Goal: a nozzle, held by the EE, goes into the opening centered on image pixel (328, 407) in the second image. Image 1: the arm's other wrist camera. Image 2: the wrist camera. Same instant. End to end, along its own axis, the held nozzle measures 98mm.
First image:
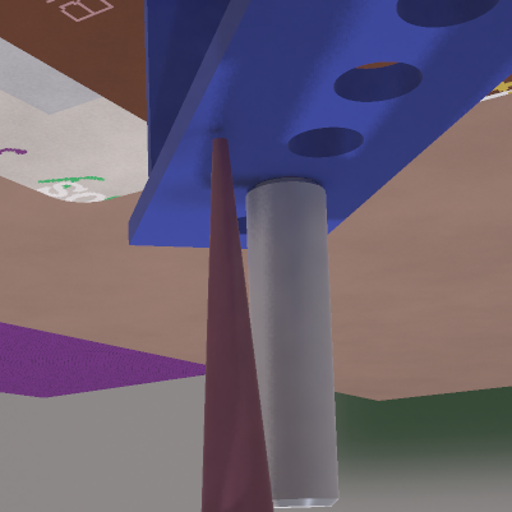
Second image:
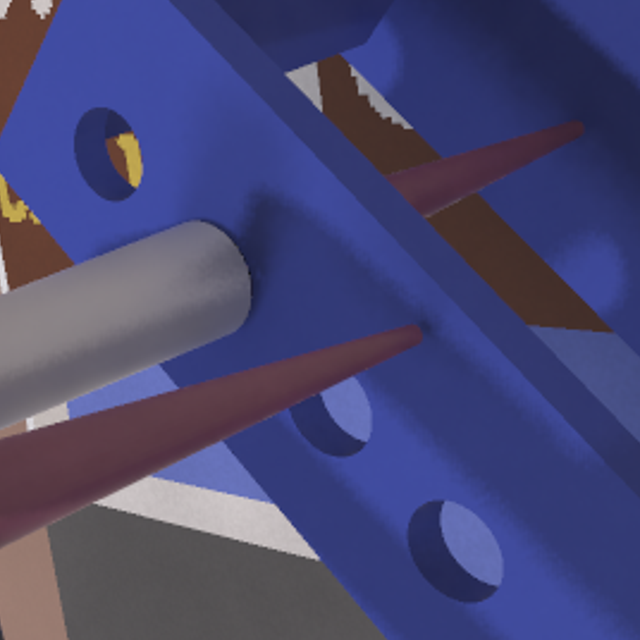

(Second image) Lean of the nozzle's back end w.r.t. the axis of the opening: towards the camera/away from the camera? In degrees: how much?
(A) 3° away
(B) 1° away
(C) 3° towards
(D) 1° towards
A

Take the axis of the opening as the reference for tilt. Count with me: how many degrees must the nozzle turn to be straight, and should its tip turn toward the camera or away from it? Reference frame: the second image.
3 degrees, away from the camera.

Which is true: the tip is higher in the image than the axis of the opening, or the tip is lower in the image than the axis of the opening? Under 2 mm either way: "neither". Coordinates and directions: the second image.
higher

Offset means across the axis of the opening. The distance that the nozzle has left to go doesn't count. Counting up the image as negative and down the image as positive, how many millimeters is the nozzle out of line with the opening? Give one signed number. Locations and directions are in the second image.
-3 mm

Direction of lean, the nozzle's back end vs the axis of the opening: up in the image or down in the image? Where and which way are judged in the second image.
up

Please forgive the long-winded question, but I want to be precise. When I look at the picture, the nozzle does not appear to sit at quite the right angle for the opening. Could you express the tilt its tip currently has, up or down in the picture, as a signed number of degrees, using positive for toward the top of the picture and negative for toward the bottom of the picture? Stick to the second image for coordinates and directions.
-2°

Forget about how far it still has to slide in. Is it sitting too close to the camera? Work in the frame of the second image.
Yes
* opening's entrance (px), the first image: (325, 142)
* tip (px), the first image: (220, 140)
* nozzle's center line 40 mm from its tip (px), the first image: (234, 454)
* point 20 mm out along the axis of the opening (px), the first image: (331, 290)
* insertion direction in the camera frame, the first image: [-0.03, -0.99, 0.10]
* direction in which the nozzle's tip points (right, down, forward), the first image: [-0.04, -1.00, 0.04]
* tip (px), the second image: (413, 334)
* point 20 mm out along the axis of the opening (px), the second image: (164, 480)
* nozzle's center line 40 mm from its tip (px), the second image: (29, 480)
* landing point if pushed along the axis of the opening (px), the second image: (426, 329)
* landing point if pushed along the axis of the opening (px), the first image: (219, 129)

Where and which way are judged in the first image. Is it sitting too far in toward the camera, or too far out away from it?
Too far in toward the camera

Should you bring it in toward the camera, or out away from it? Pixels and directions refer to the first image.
Out away from it

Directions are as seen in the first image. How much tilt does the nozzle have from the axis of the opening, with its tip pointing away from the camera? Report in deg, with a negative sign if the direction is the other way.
-3

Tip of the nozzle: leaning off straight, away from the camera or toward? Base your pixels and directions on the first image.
Toward
